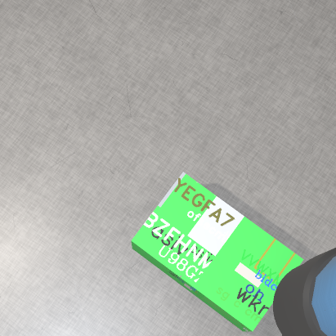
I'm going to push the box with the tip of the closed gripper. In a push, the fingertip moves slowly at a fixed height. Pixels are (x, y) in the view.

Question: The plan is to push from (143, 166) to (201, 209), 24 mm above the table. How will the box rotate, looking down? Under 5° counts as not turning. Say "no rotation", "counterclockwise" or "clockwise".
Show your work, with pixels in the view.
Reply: In the view, it goes mostly right.
The center of mass is at (213, 253).
The push's line passes above the center of mass.
Pushing right, above the center of mass, turns it clockwise.
Answer: clockwise
